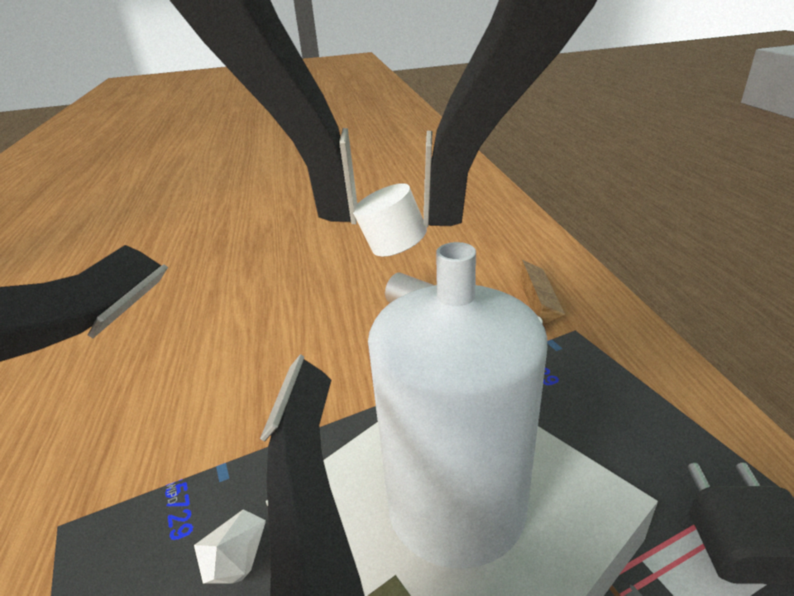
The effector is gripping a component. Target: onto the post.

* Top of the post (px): (455,251)
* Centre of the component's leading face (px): (399,240)
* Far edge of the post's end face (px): (454,241)
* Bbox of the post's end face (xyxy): [436, 241, 476, 260]
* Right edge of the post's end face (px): (475,250)
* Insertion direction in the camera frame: [0.06, 0.83, 0.55]
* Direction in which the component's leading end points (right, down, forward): [0.39, 0.78, 0.49]
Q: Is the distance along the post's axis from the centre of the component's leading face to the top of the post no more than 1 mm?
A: No
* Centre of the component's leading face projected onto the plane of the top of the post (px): (401,261)
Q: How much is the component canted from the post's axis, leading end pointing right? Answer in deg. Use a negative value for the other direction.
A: 19
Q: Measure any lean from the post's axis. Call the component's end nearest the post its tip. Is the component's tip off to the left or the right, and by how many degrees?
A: The right, 19°
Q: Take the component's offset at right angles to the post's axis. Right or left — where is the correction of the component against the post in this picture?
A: Right
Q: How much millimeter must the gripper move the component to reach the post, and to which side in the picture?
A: 14 mm to the right
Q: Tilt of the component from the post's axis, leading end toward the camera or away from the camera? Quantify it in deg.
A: Toward, 1 degree
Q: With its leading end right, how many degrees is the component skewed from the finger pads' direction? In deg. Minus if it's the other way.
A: 24
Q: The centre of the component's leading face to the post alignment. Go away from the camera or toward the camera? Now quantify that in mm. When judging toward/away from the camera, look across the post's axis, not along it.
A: Away, 4 mm
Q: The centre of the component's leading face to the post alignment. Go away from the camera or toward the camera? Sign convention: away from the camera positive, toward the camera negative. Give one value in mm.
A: 4
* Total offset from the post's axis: 15 mm
